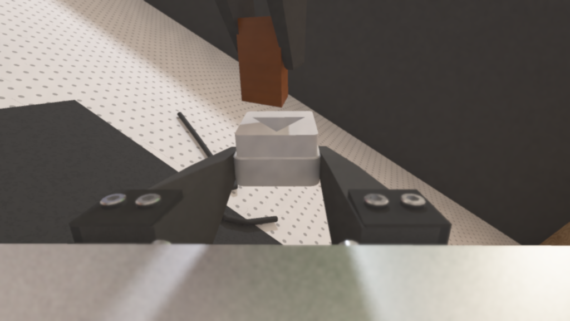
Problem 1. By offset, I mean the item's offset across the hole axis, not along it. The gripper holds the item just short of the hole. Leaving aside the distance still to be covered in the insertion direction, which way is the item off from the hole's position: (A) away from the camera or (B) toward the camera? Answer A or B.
A
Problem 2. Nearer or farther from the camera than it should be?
farther
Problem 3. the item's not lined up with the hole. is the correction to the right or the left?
to the right
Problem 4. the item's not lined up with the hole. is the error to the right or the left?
to the left
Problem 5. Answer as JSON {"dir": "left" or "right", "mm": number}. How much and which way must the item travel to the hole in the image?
{"dir": "right", "mm": 3.6}
